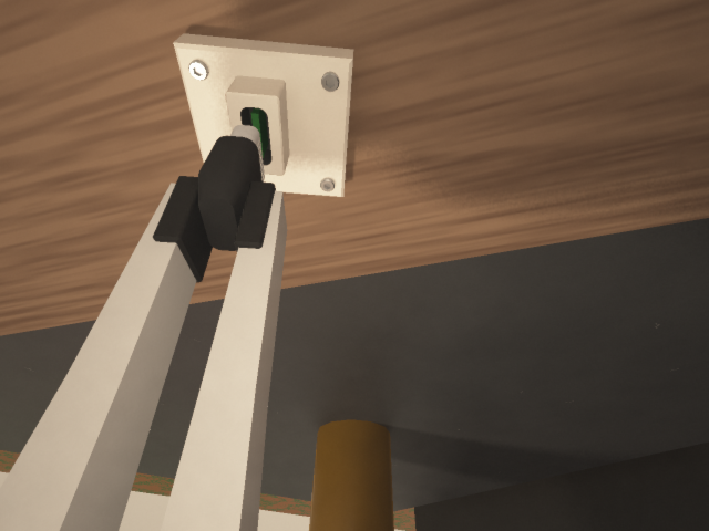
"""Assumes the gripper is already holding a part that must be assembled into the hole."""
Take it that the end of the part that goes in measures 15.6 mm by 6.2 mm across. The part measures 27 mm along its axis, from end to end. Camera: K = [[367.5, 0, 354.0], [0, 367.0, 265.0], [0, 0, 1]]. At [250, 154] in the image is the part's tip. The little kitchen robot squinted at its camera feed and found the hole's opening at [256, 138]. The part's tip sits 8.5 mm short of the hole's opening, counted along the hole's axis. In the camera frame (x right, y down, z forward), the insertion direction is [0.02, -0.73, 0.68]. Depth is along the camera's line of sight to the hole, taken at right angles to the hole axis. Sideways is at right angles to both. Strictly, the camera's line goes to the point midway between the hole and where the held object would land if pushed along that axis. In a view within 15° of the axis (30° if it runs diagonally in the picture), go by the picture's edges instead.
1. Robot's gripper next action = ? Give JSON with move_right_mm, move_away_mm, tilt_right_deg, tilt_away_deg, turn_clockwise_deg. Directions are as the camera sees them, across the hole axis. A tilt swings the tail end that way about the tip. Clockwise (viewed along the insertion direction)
{"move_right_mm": 0.0, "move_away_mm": 0.0, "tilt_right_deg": 0, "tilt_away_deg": 0, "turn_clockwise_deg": 0}

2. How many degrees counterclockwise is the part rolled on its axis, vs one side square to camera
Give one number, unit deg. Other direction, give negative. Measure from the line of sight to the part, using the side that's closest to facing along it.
26

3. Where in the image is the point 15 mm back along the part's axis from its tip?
[235, 190]

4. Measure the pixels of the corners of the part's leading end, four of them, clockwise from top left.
[232, 123], [259, 125], [265, 182], [242, 180]

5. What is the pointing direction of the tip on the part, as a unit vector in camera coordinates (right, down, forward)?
[0.02, -0.73, 0.68]

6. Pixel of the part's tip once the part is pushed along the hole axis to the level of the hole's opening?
[256, 138]
